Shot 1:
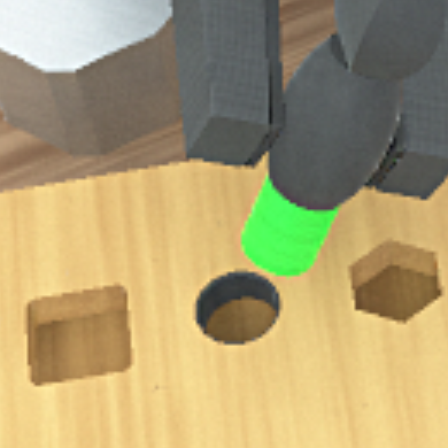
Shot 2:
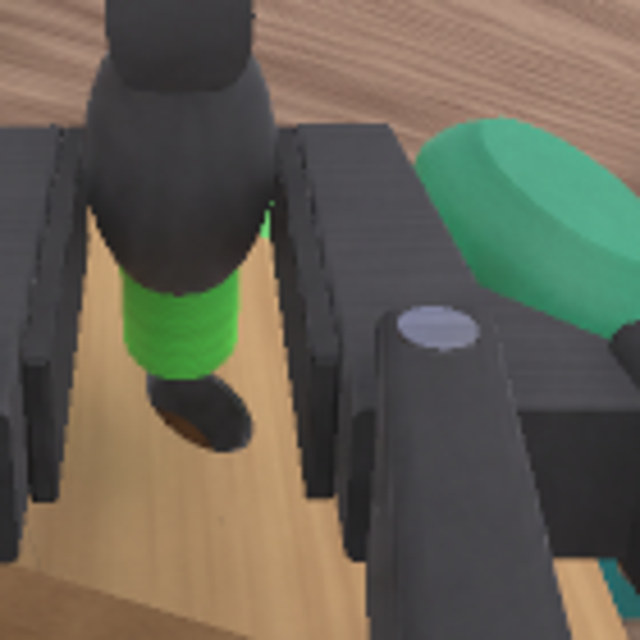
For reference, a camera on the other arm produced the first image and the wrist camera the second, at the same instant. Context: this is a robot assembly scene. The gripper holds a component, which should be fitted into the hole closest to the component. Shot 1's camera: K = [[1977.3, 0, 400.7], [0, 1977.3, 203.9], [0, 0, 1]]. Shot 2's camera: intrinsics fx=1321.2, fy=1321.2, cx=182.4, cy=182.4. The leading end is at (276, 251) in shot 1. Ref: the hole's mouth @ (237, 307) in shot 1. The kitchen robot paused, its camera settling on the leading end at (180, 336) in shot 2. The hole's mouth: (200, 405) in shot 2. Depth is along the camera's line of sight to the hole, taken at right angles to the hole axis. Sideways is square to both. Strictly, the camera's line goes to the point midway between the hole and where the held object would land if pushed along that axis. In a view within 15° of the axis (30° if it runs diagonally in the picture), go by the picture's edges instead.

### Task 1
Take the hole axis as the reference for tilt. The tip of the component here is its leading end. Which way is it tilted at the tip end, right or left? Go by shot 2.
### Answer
right
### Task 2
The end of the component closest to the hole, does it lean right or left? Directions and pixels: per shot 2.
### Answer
It leans right.
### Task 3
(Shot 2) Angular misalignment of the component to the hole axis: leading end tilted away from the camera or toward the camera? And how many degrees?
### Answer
away, 24°
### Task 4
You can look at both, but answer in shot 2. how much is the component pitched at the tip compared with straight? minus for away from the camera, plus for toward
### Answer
-24°
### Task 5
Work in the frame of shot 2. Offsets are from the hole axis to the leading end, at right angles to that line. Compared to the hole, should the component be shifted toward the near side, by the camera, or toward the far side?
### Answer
Toward the far side, 5 mm.
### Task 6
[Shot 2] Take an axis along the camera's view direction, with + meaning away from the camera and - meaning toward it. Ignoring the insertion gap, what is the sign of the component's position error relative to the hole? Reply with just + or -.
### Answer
-
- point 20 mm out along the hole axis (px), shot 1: (217, 228)
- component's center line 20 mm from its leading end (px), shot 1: (326, 141)
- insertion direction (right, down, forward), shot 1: [0.07, 0.57, 0.82]
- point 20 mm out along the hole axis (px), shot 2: (301, 259)
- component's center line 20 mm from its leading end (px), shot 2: (179, 186)
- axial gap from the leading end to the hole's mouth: 9 mm
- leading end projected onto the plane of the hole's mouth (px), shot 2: (138, 399)
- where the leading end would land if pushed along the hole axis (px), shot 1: (283, 285)
